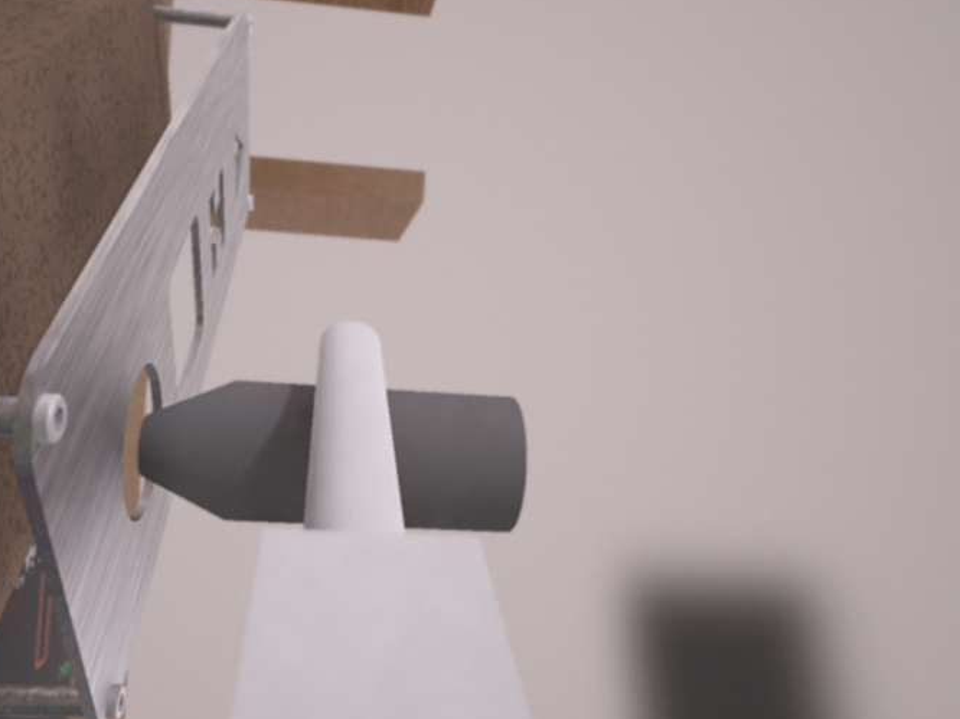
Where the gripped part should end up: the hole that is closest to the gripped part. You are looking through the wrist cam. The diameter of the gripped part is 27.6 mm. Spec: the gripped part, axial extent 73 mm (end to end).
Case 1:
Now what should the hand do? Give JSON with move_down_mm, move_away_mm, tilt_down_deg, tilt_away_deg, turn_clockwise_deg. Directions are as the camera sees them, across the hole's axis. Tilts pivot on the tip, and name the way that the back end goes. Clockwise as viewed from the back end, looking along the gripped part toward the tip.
{"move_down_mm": -0.7, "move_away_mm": -0.6, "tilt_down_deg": 0, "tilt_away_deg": 0, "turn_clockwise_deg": 0}
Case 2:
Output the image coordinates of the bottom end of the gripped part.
x=145, y=445
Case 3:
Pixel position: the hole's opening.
x=144, y=441
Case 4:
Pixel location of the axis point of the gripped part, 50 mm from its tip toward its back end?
x=398, y=458
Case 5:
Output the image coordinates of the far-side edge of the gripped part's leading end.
x=152, y=445
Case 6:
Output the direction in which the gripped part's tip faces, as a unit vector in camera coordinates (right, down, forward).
[-0.99, -0.07, -0.10]
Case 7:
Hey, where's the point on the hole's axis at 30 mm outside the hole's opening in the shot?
x=298, y=449
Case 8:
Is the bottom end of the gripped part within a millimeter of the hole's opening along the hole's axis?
Yes
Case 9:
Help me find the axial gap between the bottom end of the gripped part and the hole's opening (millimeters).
0.2 mm
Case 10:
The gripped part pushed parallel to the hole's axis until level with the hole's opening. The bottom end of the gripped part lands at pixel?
x=144, y=445
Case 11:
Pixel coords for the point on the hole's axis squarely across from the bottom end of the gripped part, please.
x=145, y=441
